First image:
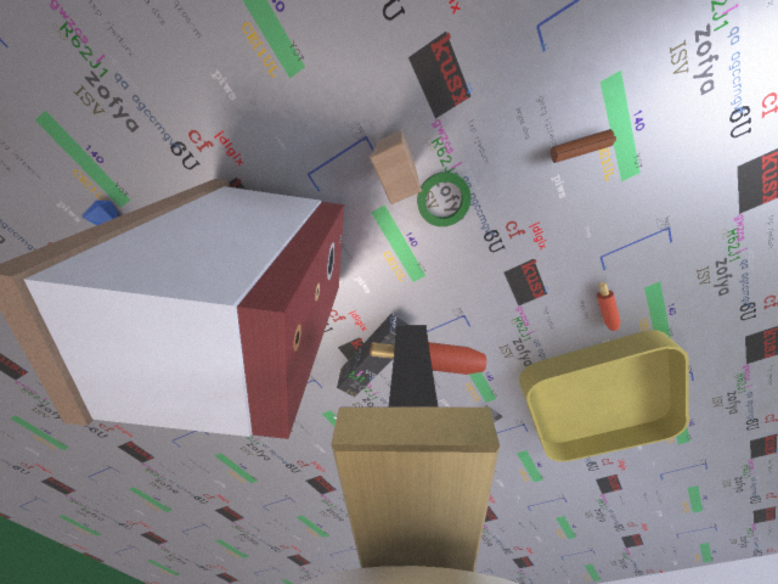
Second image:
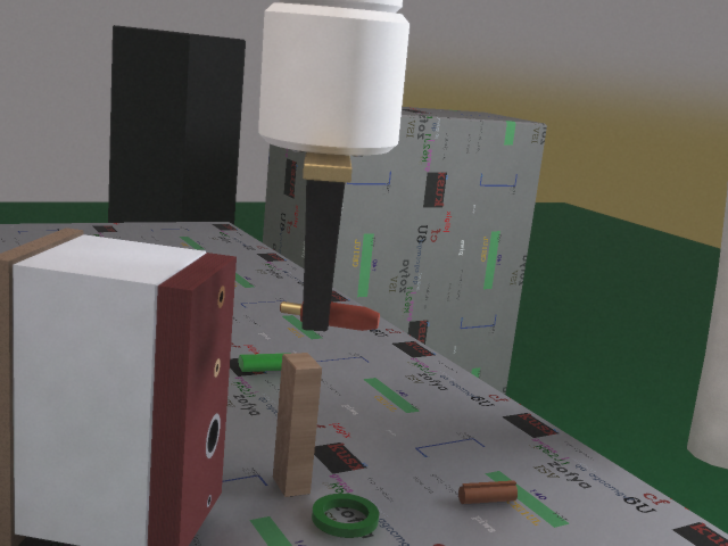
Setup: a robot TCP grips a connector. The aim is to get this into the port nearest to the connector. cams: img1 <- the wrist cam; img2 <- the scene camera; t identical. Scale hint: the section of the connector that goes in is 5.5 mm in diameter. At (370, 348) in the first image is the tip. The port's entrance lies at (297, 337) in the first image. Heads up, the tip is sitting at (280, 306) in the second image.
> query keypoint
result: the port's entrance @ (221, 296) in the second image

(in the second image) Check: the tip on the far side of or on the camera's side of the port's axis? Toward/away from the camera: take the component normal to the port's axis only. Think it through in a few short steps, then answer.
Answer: The second image: tip at (280, 306), port at (221, 296)
The first image: tip at (370, 348), port at (297, 337)
Let g be the gap along the axis, d the offset away from the second image's camera, and s the offset downward in the second image
s ≈ 0.7 mm
In the second image it looks 28.3 mm out along the axis: 0.96 g + 0.27 d = 28.3
In the first image it looks 0.8 mm across the axis (down is positive): -0.93 d - 0.38 s = 0.8
Solving: g = 29.8 mm, d = -1.1 mm
Answer: Camera's side
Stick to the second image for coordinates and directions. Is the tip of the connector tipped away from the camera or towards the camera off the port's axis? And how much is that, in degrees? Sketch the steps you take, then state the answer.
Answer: If it were straight, the connector would be seen about 78° from end-on
It's seen about 78° from end-on
Its back end leans 78 - 78 = 0°
Answer: 0°
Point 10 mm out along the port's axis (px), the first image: (322, 340)
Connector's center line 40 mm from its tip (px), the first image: (466, 360)
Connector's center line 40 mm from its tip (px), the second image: (363, 318)
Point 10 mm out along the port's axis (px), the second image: (241, 299)
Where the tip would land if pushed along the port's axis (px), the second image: (220, 298)
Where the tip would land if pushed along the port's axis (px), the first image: (297, 339)
